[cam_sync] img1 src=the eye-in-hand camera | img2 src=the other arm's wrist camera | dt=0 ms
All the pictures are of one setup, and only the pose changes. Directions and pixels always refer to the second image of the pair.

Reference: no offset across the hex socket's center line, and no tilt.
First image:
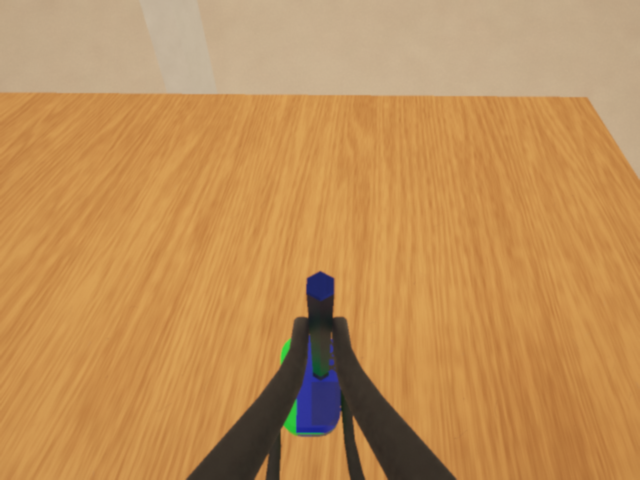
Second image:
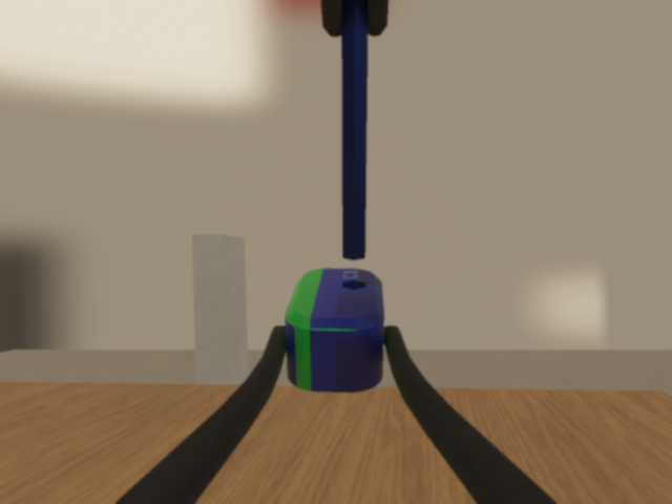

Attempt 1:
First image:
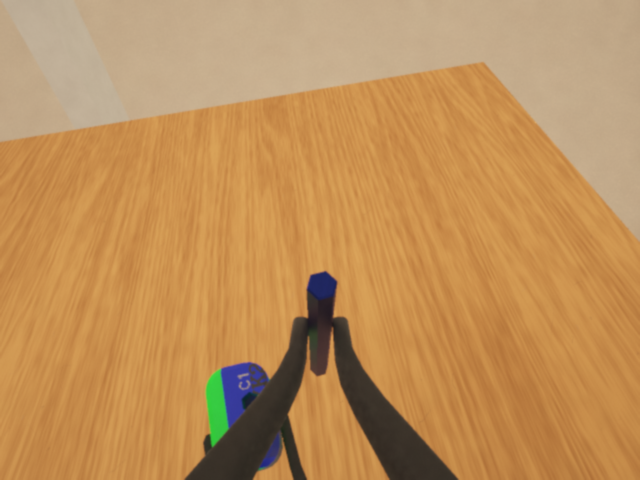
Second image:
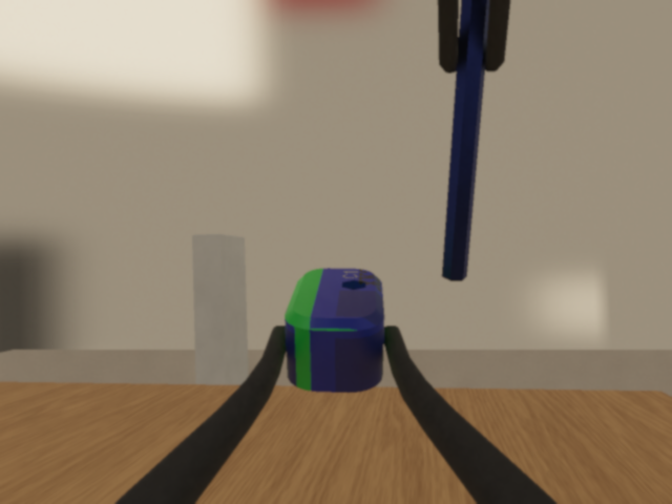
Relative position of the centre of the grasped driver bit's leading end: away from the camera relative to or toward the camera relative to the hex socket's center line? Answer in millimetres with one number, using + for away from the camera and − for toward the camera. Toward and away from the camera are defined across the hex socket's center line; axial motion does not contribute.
7
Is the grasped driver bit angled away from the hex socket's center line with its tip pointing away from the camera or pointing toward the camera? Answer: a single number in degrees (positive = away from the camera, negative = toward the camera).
-0.1
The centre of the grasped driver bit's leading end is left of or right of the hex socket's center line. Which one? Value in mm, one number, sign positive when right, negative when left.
24

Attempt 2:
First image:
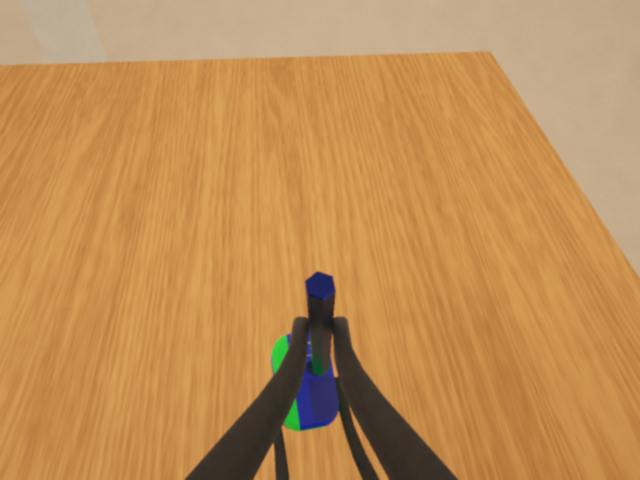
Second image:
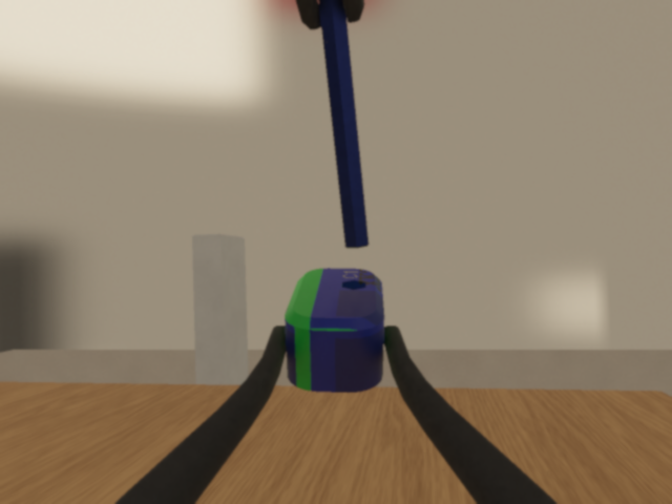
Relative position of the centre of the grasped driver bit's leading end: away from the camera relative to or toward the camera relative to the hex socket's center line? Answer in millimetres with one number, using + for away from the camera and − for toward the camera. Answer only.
-1
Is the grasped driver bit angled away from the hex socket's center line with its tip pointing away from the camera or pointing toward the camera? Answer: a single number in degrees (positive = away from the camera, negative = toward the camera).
-6.1
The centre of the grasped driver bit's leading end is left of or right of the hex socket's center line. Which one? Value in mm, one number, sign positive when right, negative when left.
1
